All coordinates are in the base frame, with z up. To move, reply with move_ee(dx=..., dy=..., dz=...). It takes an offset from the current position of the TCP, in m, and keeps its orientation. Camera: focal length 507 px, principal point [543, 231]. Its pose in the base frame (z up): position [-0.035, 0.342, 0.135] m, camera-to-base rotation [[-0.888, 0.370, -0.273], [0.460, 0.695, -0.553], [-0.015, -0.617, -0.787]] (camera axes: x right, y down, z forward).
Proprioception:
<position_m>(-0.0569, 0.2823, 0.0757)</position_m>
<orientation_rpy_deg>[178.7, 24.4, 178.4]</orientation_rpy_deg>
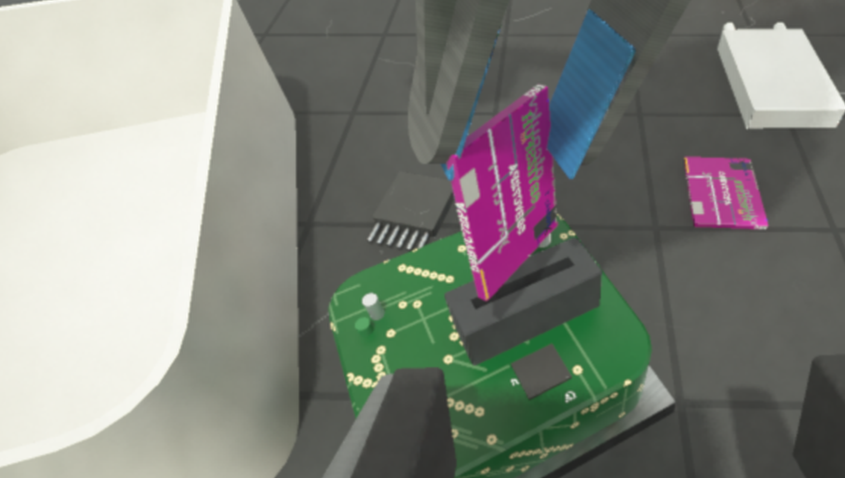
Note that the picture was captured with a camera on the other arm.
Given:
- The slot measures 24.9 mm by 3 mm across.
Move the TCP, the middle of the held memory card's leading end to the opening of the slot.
move_ee(dx=-0.0017, dy=-0.0035, dz=-0.0146)
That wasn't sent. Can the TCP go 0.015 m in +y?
move_ee(dx=0.0000, dy=0.0150, dz=0.0000)
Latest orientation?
[178.7, 24.4, 178.4]
